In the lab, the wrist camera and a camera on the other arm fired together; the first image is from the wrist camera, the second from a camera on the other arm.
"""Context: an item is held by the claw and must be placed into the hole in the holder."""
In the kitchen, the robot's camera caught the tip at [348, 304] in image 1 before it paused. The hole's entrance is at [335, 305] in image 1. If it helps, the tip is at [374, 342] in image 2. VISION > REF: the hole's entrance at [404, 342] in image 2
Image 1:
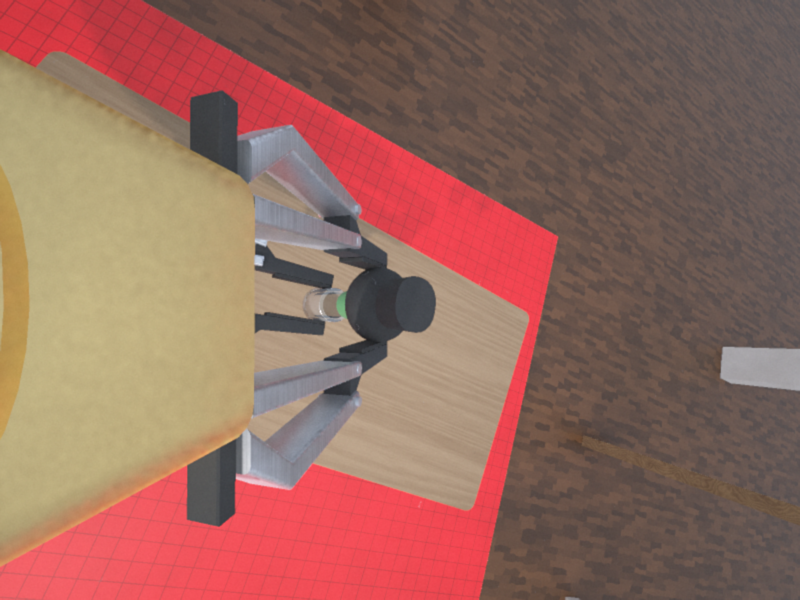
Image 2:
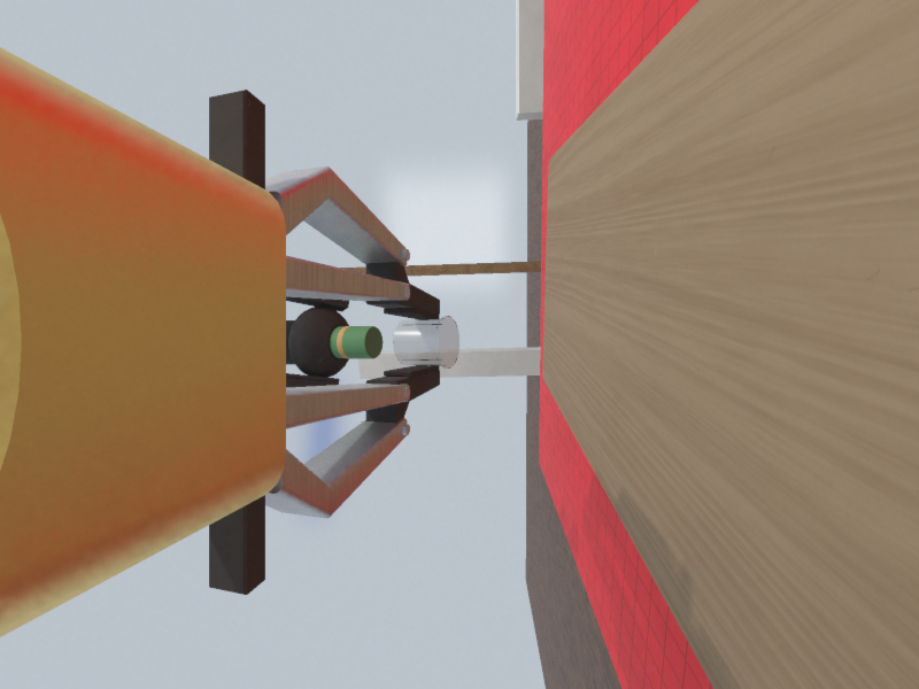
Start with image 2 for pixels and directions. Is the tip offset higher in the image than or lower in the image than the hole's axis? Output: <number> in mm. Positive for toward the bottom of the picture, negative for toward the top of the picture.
0
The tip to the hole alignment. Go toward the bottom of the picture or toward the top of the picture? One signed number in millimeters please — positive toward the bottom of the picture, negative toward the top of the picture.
0
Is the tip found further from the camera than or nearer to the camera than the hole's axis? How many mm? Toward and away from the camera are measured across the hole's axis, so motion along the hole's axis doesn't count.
0 mm
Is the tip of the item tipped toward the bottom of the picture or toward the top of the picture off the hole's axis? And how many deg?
0°
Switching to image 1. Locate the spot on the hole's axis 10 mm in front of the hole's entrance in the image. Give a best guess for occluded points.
[341, 305]
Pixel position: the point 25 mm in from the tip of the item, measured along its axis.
[368, 304]
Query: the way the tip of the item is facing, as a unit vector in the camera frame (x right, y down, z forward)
[-0.63, 0.02, 0.78]
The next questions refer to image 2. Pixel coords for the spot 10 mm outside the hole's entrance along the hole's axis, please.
[389, 342]
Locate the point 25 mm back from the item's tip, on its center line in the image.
[339, 342]
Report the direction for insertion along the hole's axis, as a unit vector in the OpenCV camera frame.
[0.93, 0.00, -0.36]
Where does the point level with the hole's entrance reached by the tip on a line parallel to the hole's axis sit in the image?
[404, 342]
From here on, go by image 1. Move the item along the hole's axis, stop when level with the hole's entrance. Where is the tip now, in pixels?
[334, 304]
